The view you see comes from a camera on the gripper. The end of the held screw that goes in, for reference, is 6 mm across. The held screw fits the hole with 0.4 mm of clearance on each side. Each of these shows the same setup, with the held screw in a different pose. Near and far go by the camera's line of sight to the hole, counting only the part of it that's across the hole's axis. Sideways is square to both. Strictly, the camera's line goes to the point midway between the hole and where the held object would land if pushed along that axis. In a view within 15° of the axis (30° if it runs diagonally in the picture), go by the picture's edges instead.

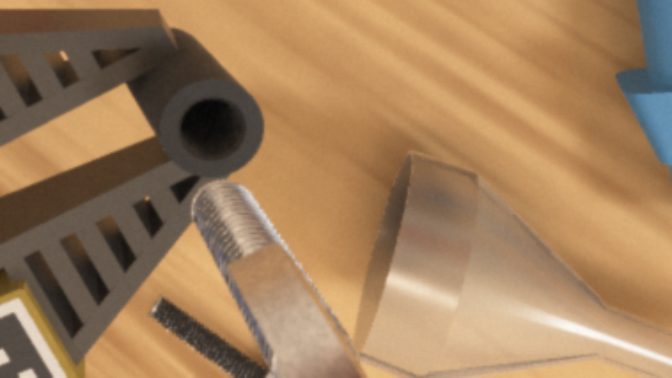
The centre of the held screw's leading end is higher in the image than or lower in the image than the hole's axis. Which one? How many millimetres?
0 mm

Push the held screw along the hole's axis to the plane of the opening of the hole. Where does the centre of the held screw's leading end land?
(172, 131)

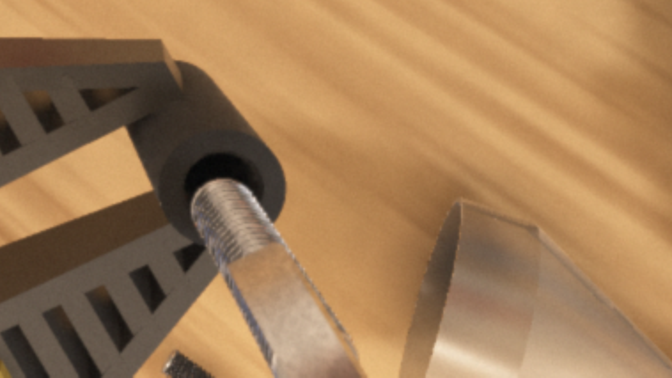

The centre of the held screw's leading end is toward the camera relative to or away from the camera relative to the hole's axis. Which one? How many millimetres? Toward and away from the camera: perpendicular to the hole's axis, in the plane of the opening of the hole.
Away, 2 mm

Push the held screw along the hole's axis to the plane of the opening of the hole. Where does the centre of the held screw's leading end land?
(222, 207)

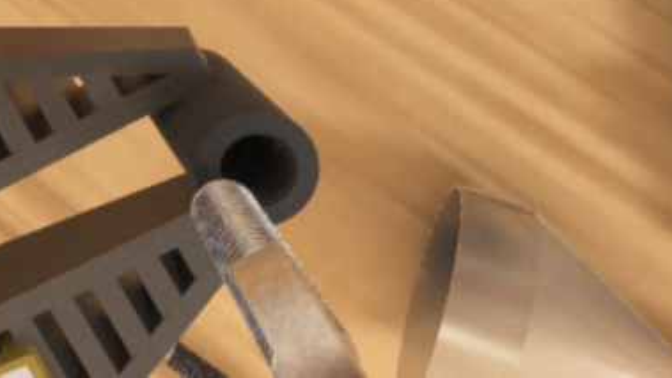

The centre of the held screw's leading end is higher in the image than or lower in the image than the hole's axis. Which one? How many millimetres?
Lower, 3 mm

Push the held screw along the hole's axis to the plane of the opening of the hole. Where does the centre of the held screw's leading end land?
(214, 197)

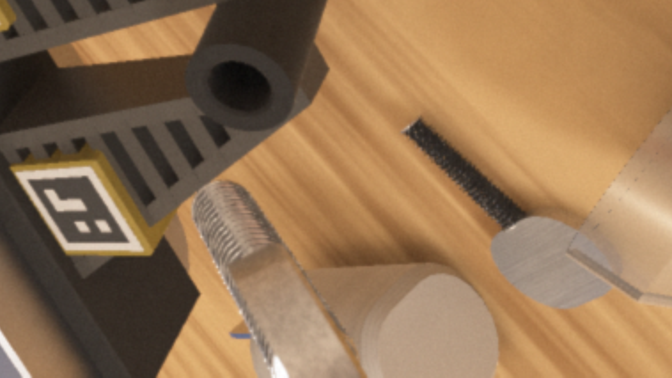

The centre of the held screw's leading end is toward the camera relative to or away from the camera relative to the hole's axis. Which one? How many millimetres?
Toward, 2 mm

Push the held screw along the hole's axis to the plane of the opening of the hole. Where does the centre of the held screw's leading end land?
(267, 85)

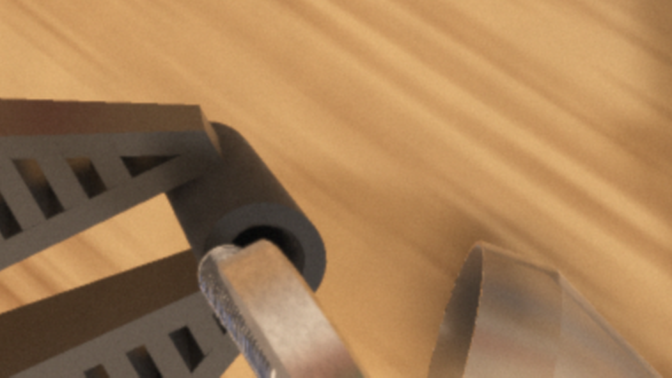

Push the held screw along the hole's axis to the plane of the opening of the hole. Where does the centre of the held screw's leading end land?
(221, 261)

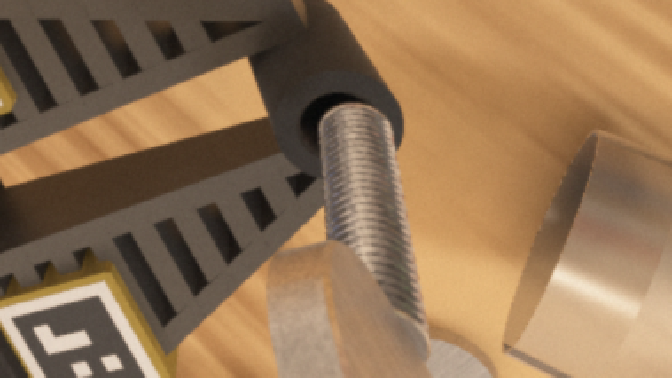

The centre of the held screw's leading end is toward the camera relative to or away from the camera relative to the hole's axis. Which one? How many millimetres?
Toward, 3 mm

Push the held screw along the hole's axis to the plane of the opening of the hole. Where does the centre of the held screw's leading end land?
(336, 95)

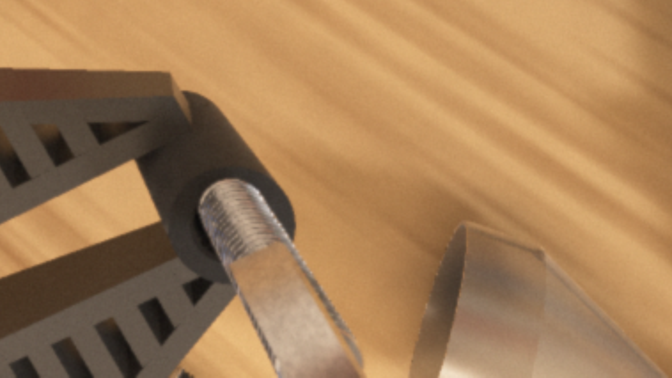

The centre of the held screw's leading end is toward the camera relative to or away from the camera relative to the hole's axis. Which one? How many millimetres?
Toward, 2 mm

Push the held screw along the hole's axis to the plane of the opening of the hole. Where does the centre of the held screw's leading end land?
(230, 207)
